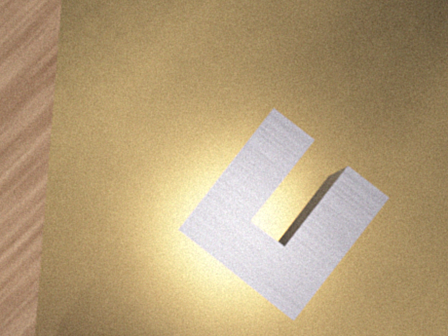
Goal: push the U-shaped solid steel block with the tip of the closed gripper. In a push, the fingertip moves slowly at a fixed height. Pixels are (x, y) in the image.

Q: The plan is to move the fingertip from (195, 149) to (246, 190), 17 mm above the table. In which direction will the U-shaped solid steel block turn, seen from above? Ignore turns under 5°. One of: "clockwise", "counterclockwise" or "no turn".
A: no turn
